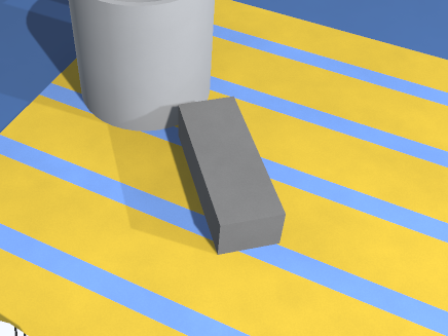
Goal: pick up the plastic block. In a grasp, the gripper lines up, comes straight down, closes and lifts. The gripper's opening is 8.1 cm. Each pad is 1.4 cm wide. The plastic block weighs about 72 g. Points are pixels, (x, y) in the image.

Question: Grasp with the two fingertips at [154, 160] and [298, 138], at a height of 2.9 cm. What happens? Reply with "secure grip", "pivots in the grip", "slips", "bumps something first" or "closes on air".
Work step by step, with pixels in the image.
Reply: Way in: clear.
Between the pads: nothing. They close 0.4 cm short of it.
Answer: closes on air
